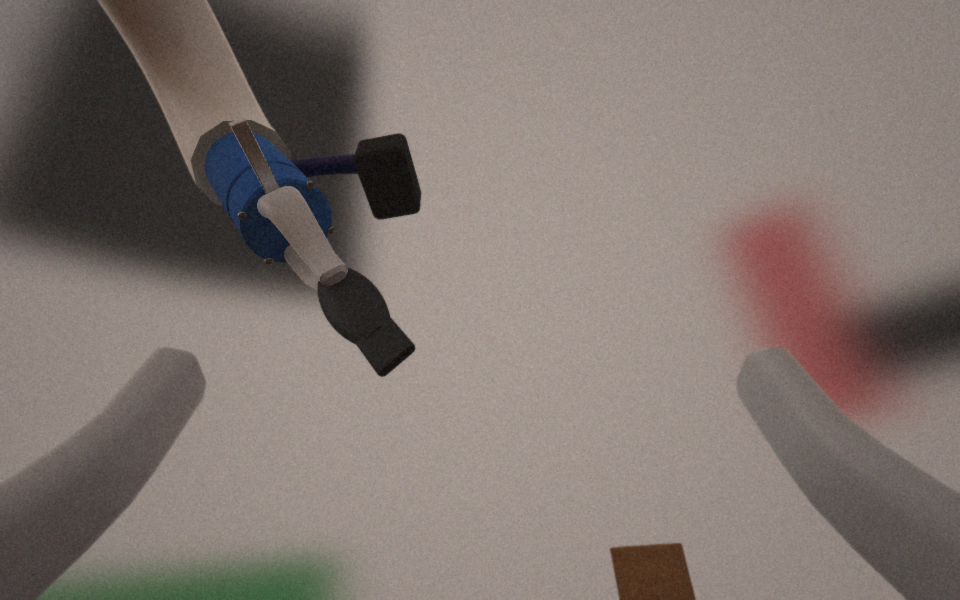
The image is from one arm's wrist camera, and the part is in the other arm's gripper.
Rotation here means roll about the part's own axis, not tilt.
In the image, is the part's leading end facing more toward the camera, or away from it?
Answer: toward
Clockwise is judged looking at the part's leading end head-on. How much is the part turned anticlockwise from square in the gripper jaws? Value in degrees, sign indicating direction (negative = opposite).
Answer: +13
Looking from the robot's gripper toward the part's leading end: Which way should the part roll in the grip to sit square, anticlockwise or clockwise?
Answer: anticlockwise
